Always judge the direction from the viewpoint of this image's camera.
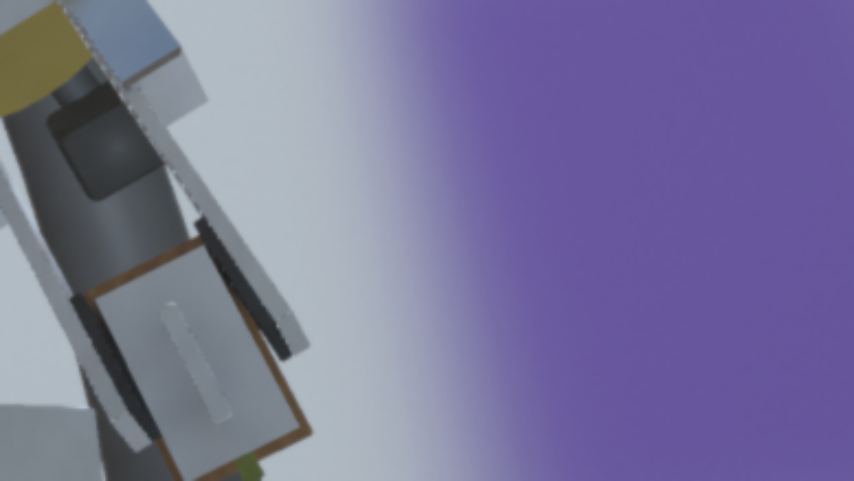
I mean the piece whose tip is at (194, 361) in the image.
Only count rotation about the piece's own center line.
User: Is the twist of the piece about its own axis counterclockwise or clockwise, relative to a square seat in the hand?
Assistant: Clockwise
